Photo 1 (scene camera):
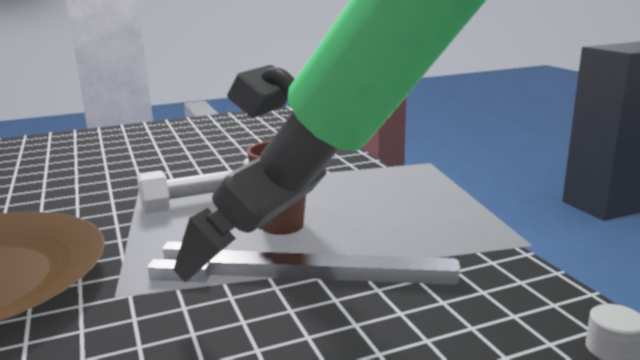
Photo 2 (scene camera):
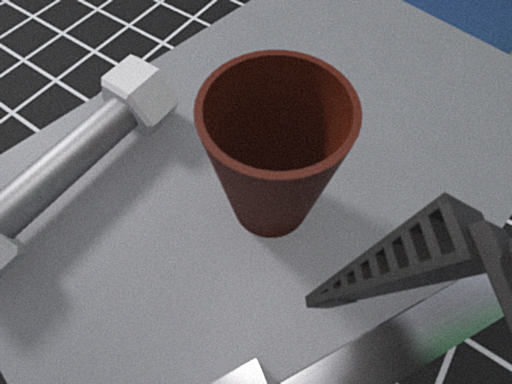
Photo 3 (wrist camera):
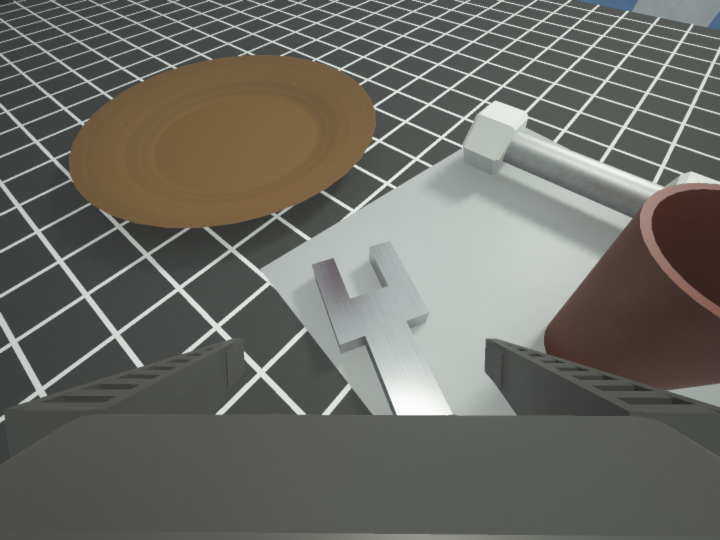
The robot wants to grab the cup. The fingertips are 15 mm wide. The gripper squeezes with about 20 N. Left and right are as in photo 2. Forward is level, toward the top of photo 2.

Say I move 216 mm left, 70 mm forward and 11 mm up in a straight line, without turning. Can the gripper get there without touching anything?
No.
